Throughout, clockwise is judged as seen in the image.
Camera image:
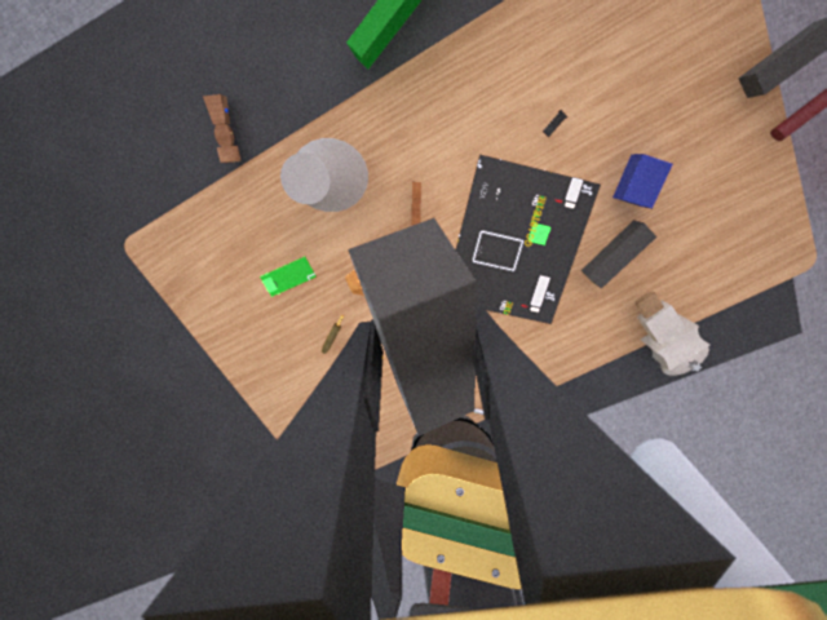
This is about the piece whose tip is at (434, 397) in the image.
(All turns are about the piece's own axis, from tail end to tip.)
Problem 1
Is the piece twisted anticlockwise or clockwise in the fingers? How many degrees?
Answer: Anticlockwise, 18 degrees

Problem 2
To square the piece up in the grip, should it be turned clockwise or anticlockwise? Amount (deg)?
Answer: Clockwise, 18 degrees
